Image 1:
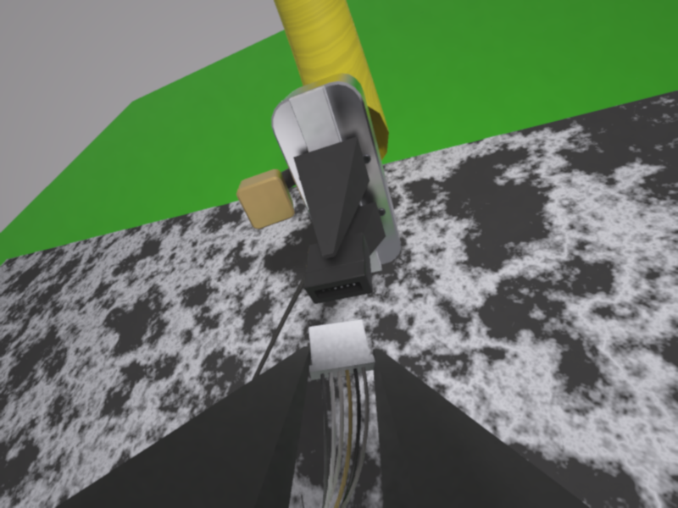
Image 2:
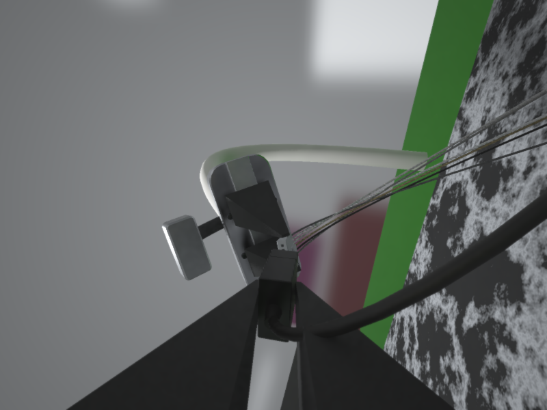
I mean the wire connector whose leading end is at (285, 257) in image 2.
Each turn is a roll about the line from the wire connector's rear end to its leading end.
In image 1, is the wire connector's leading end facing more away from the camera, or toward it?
away
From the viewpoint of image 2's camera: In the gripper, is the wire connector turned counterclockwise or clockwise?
clockwise
